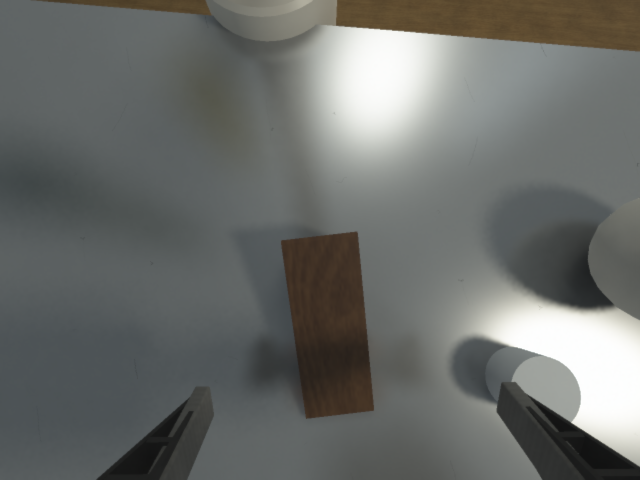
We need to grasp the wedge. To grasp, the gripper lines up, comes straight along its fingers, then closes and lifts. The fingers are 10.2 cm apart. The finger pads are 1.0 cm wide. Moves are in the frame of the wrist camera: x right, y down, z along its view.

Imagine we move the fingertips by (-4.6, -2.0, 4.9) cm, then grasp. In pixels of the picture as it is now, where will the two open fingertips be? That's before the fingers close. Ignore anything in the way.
(159, 311) and (352, 307)

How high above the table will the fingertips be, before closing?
0.7 cm

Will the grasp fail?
Yes

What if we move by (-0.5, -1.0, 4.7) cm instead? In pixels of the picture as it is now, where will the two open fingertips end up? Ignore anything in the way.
(237, 330) and (432, 327)

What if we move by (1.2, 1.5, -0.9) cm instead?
(238, 460) and (551, 456)
